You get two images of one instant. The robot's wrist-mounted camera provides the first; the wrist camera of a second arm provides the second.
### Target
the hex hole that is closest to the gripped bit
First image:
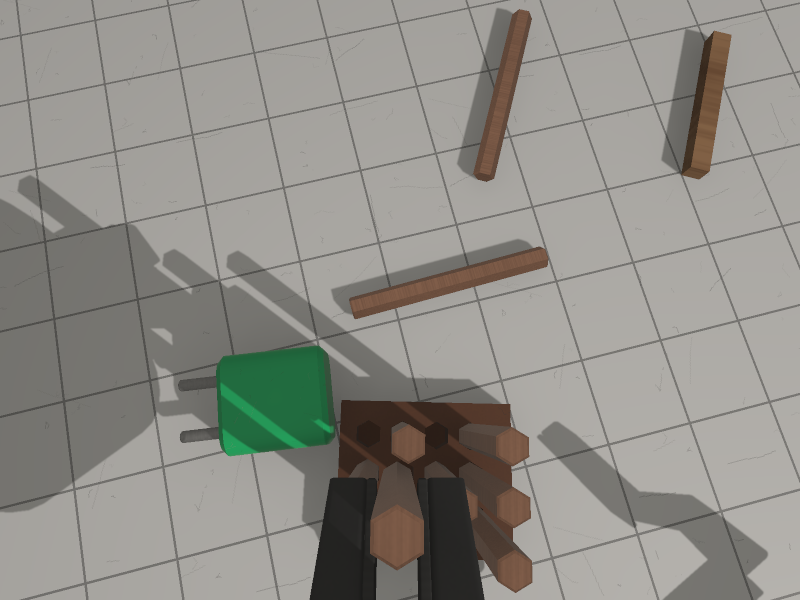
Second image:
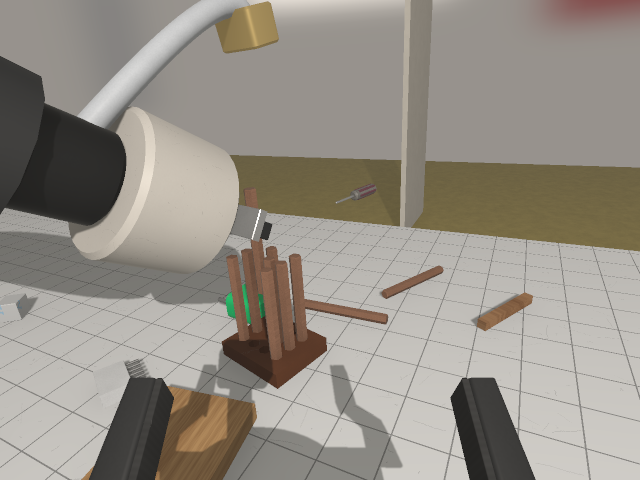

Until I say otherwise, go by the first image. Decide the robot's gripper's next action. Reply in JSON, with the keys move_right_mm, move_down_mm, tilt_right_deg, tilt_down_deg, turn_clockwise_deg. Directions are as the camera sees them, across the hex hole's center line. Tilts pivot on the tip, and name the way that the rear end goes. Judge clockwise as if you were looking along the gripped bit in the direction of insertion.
{"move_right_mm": 2.1, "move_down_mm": 2.8, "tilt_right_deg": 1, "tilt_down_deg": 0, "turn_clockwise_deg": 1}
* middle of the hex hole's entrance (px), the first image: (401, 474)
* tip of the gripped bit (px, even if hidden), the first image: (397, 477)
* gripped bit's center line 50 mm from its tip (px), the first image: (397, 503)
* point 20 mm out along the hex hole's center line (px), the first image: (402, 480)
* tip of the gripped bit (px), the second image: (263, 292)
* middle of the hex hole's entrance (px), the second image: (267, 335)
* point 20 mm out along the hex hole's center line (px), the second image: (264, 314)
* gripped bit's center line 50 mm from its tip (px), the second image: (255, 232)
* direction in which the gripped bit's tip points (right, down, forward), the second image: [0.07, 0.92, 0.38]
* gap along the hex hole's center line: 38.1 mm
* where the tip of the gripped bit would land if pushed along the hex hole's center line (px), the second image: (268, 332)
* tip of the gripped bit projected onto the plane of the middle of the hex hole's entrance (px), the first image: (395, 466)
